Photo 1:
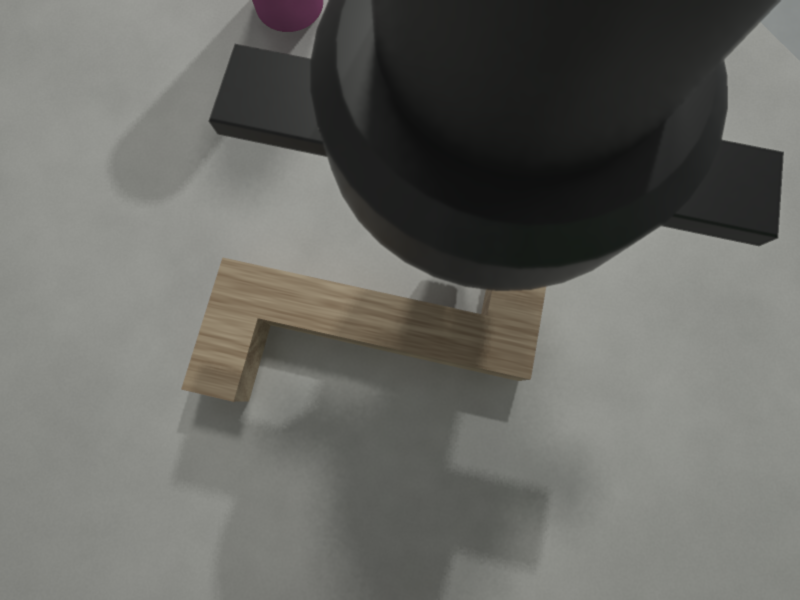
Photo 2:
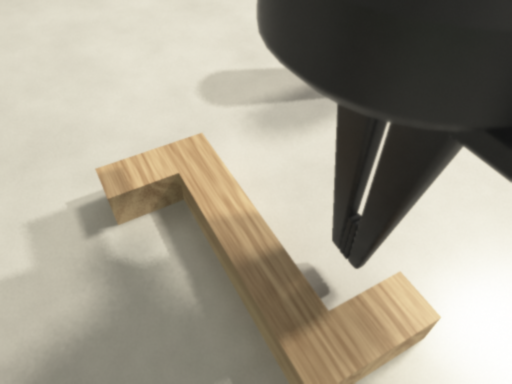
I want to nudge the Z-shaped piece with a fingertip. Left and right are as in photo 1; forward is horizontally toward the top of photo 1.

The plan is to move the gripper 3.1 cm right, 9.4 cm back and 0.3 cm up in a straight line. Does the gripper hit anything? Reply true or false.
true
